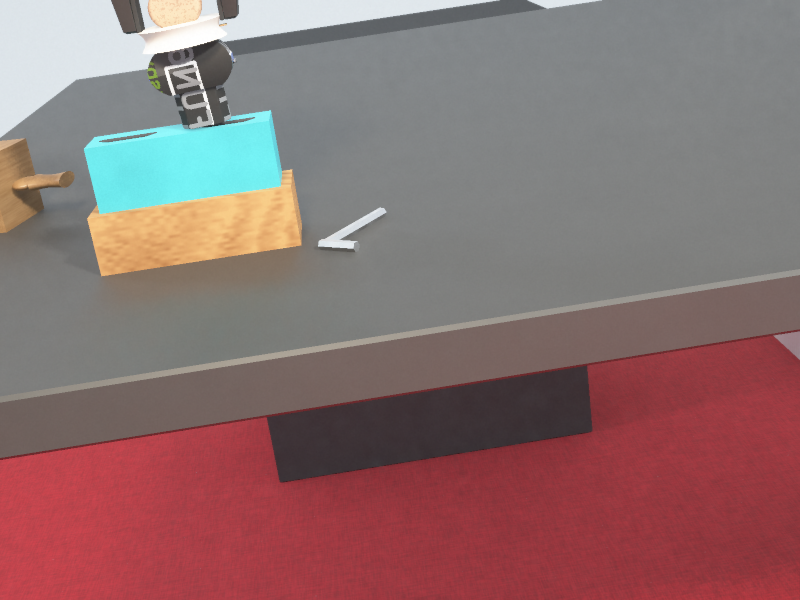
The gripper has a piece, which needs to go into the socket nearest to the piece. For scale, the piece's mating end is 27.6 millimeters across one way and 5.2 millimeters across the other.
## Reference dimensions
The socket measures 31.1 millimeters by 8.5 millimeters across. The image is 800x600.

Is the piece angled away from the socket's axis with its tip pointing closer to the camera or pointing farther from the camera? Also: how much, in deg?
farther, 1°

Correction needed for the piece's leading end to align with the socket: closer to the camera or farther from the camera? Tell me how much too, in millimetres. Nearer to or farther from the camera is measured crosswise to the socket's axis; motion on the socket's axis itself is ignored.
Hard to tell from this view: probably between 2 mm closer and 12 mm farther. A closer look or another angle would help.

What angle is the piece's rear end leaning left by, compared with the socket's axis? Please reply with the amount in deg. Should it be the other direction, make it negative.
4

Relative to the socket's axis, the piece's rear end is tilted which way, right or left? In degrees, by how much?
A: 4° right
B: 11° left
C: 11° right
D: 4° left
D

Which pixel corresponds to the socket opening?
[226, 122]

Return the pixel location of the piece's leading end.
[207, 124]

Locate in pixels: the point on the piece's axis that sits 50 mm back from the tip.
[182, 34]

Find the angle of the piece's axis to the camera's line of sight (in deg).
79°

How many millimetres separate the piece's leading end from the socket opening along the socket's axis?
2 mm

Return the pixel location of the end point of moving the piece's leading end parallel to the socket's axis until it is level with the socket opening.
[207, 127]
